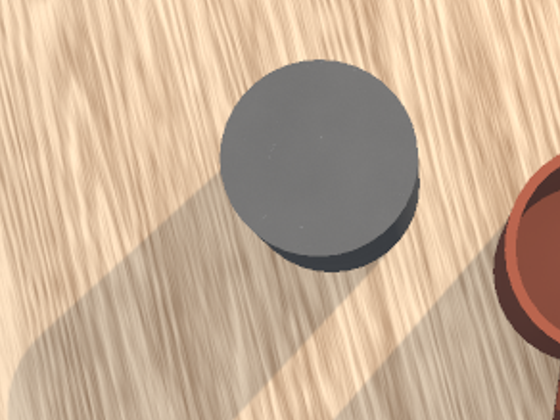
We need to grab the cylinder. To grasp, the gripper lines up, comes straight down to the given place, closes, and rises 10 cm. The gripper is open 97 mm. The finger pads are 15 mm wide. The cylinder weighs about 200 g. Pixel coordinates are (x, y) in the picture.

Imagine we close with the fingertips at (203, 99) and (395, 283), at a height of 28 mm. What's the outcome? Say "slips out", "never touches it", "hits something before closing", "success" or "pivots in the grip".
success
